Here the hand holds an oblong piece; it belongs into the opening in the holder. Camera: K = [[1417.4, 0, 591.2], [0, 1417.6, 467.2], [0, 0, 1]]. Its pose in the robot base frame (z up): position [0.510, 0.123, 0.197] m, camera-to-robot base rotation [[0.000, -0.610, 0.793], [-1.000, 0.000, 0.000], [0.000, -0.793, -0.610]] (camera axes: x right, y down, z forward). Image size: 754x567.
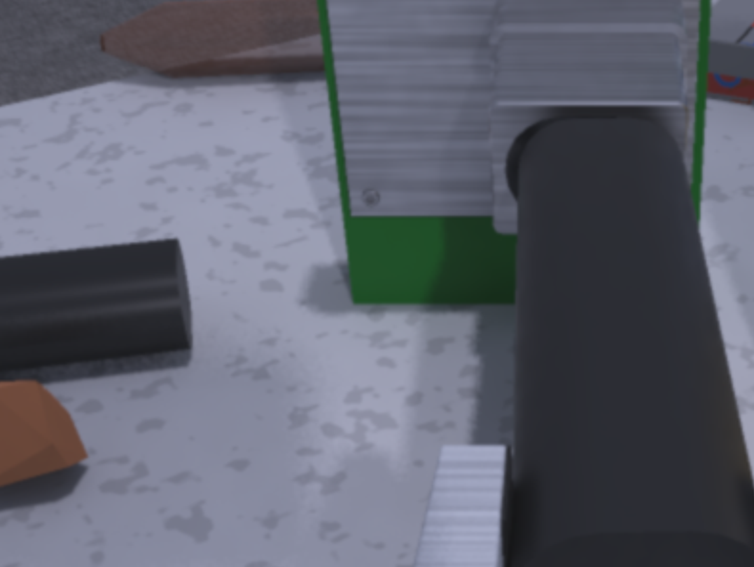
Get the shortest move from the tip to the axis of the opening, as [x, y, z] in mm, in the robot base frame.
[0.0, 2.7, -0.8]
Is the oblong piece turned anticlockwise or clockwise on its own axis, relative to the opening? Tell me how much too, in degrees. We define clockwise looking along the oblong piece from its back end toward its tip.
0°
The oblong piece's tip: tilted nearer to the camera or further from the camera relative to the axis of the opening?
further
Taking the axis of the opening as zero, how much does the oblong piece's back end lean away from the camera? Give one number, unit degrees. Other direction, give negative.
-2
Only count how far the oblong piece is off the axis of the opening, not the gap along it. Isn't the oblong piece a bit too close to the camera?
Yes
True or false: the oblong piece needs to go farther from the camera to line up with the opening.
True
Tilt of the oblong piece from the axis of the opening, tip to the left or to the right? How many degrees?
2° left
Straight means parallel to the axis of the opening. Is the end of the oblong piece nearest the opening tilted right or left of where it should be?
left
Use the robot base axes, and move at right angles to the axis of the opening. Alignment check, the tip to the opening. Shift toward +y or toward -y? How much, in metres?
0.003 m +y
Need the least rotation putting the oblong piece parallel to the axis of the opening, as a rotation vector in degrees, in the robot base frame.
[0, -2, -2]
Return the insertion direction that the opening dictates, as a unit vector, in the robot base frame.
[1.00, 0.00, 0.00]
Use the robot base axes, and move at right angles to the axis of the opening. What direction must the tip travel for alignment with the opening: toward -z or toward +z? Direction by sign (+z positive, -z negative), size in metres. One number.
-0.001
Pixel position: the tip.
(601, 172)
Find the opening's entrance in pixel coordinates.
(588, 170)
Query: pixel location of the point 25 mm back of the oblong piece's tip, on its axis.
(607, 227)
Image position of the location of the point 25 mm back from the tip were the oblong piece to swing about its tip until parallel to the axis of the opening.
(602, 231)
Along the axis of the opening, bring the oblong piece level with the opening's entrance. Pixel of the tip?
(601, 167)
